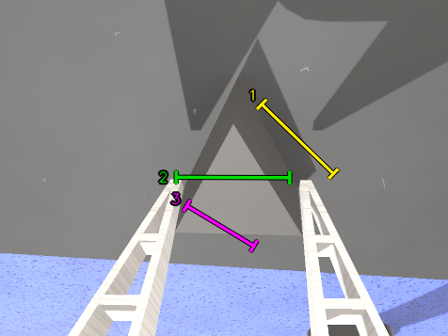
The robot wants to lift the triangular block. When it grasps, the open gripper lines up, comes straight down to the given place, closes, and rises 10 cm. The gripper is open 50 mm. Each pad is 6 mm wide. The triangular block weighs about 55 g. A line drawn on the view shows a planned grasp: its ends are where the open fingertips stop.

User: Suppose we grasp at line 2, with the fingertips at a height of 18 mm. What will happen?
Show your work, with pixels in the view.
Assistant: Open fingertips: (176, 177) and (289, 177)
Way in: clear.
The fingers overlap it by 10 mm from their tips.
Width at the pads: 37 mm
Once gripped, the pads press on it about 25° from head-on.
Weight: about 55 g
Center of mass: (238, 180), 7 mm horizontally from the middle of where it's gripped
The pads can hold that.
Answer: It's held firmly, and lifts cleanly.
